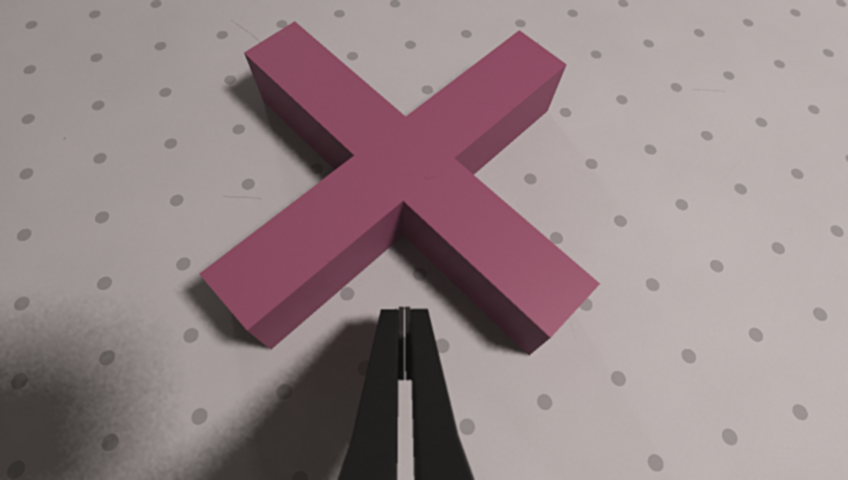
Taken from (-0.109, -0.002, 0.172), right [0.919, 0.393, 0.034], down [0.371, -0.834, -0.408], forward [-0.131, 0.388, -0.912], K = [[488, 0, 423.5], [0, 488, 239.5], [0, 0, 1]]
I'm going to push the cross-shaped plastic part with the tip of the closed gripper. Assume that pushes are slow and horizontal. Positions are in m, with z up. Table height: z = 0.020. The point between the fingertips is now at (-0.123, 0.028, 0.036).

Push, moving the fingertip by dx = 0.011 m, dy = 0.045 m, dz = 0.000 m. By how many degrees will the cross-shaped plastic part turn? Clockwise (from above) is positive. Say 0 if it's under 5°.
-21

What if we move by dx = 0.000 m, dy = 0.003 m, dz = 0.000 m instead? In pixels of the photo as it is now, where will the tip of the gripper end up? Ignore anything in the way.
(409, 318)

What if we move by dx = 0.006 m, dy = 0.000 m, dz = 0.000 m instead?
(425, 337)

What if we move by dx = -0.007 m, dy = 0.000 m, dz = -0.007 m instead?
(383, 325)
